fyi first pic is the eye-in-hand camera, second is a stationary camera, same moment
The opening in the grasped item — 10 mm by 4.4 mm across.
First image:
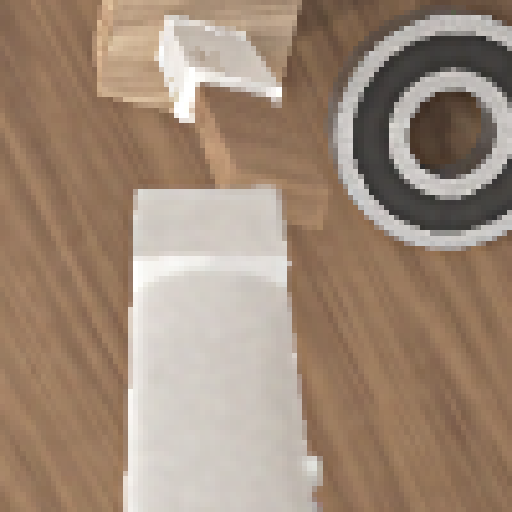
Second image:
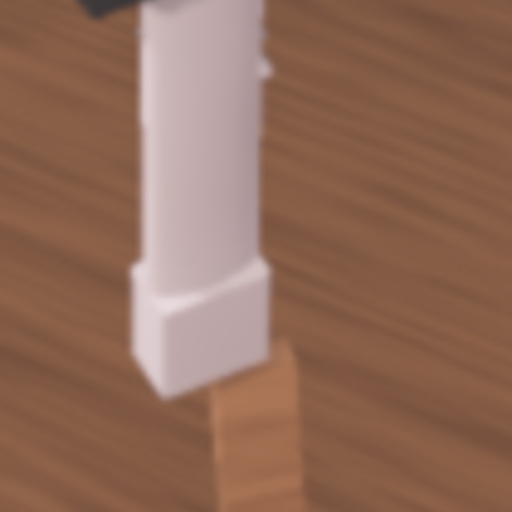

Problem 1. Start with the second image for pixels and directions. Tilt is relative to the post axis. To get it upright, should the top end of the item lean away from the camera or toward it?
away

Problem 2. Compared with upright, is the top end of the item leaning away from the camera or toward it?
toward

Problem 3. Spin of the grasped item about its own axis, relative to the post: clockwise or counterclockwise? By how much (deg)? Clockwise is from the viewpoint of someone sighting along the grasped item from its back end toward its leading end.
Counterclockwise, 14°

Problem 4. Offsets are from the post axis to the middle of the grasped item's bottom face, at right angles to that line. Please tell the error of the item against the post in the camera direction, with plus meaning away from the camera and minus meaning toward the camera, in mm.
-4.6 mm

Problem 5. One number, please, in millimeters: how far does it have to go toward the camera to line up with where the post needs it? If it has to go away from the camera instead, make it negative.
-4.6 mm

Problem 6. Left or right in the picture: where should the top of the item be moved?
Left

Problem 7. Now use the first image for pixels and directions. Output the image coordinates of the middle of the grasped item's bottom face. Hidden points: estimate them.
(207, 226)

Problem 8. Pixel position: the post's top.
(279, 201)

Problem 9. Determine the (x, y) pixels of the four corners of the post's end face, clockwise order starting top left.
(243, 183), (319, 199), (314, 220), (239, 203)

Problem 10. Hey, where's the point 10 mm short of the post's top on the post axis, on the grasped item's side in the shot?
(289, 222)

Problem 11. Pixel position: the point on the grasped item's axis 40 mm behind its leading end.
(216, 435)

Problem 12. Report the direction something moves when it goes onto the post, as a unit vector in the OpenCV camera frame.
[-0.07, -0.31, 0.95]

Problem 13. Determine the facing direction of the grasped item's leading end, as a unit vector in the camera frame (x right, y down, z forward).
[-0.03, -0.52, 0.86]

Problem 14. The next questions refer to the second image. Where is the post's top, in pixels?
(251, 349)

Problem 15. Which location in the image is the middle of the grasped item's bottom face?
(201, 355)

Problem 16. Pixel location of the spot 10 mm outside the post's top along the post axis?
(246, 282)

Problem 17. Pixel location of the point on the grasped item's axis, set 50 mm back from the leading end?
(202, 61)

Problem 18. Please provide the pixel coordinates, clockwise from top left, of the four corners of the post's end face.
(217, 350), (280, 338), (284, 348), (221, 360)

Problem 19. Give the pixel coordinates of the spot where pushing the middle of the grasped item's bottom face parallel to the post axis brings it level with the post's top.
(202, 376)

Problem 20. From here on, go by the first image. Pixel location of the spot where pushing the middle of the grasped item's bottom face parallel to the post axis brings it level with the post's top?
(205, 220)

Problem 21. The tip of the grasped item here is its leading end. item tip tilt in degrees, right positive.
2

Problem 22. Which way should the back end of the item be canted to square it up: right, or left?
It should be canted right.
